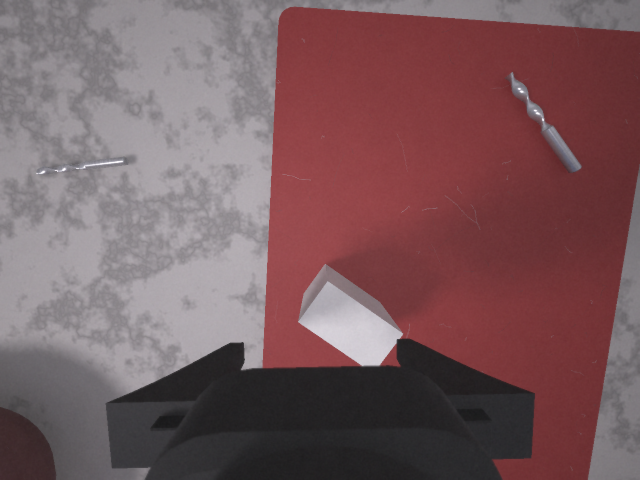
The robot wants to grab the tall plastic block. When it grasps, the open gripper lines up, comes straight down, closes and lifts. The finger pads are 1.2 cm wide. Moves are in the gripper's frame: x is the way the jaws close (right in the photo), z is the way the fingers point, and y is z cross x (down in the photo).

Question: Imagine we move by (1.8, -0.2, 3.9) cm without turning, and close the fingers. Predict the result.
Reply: It's held firmly, and lifts cleanly.
